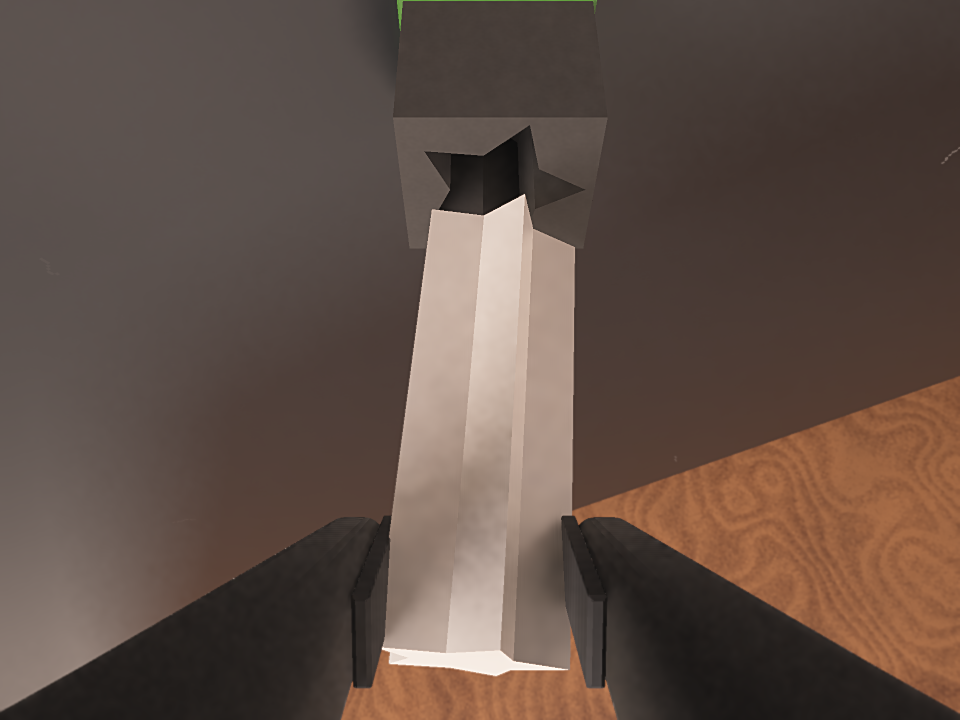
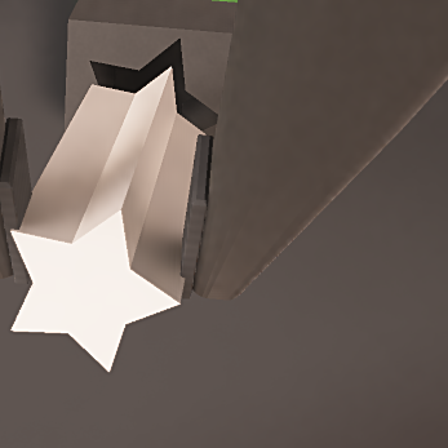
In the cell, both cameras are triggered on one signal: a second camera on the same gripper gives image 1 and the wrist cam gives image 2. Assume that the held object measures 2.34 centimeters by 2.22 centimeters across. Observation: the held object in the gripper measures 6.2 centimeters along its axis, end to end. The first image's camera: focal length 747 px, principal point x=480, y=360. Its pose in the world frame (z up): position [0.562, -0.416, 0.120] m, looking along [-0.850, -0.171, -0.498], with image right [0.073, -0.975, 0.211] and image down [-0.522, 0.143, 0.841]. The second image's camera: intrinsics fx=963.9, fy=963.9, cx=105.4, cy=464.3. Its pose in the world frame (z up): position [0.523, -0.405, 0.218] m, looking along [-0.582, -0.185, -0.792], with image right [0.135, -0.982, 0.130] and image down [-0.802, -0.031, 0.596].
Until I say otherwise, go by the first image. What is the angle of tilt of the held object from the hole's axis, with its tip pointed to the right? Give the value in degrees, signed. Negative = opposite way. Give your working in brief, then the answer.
Tip at x=497, y=242
50 mm back along its center line: x=473, y=559
If it were straight, that would be at x=501, y=557
The difference has a component of 28.6 px to the left
At about 8.01 px/mm, that's 28.6 / 8.01 = 3.6 mm
Its back end leans asin(3.6 / 50) = 4° that way, so its tip points to the right
Answer: 4
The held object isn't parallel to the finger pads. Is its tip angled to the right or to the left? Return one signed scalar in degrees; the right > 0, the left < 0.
4
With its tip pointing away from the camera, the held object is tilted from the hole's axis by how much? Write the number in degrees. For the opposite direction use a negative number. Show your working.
If it were straight, the held object would be seen about 50° from end-on
It's seen about 52° from end-on
Its back end leans 52 - 50 = 2° further from the camera, so its tip points nearer to the camera
Answer: -2
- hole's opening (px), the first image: x=498, y=189
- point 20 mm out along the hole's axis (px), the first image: x=499, y=287
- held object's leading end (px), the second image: x=144, y=131
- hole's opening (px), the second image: x=148, y=113
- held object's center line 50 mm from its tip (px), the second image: x=100, y=251
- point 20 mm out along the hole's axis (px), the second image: x=143, y=147
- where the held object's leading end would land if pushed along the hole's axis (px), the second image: x=147, y=113
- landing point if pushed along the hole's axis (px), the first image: x=496, y=189
